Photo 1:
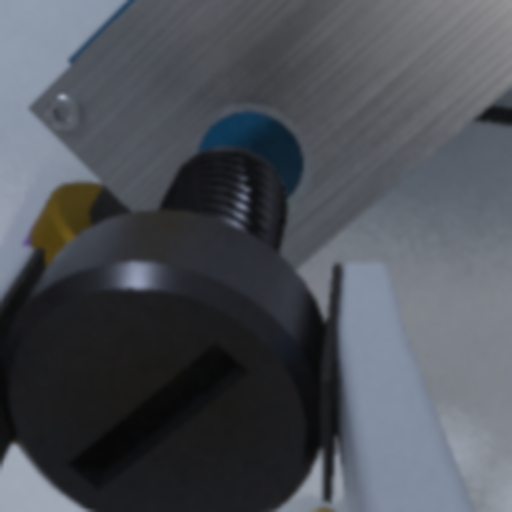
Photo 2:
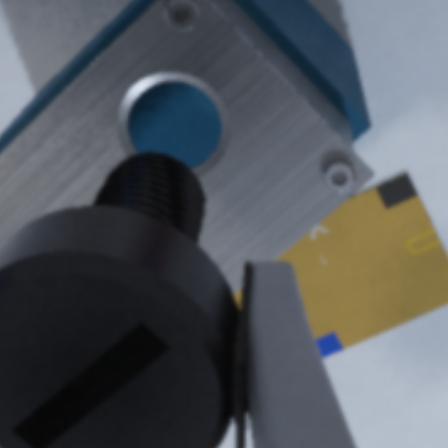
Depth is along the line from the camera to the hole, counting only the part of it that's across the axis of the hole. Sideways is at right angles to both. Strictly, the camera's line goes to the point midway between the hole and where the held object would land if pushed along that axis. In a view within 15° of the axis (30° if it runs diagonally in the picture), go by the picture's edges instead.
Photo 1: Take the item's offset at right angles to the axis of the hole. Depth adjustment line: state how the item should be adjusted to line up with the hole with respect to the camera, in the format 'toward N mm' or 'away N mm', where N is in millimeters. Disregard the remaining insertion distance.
away 4.4 mm
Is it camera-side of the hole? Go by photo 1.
Yes.
